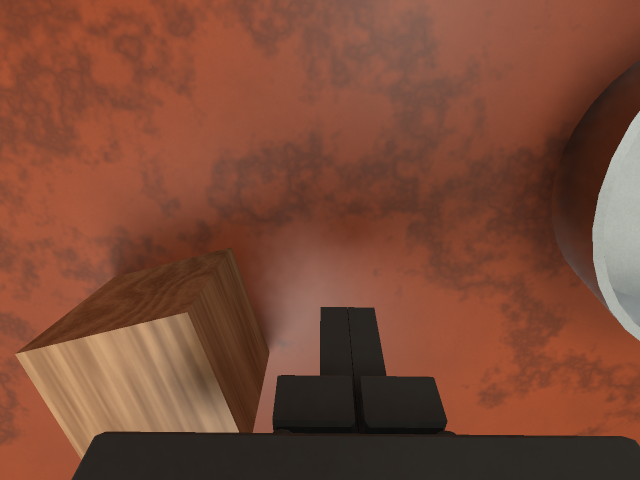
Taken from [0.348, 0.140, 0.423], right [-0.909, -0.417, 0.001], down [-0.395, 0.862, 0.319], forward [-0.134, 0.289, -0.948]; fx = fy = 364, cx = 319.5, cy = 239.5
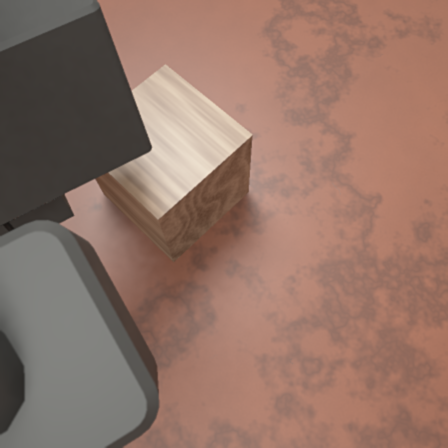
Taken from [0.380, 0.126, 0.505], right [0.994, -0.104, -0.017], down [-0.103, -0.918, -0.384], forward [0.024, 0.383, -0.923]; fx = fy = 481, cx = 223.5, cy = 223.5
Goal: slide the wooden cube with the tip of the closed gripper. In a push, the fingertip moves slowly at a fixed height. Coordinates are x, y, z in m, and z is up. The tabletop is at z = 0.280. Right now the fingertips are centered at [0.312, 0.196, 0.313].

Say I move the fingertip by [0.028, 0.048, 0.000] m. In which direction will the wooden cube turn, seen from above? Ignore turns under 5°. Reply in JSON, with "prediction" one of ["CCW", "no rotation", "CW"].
{"prediction": "CW"}

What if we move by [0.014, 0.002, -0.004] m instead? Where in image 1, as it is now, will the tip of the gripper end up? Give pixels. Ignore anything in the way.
[305, 302]

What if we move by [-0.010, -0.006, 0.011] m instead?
[384, 333]
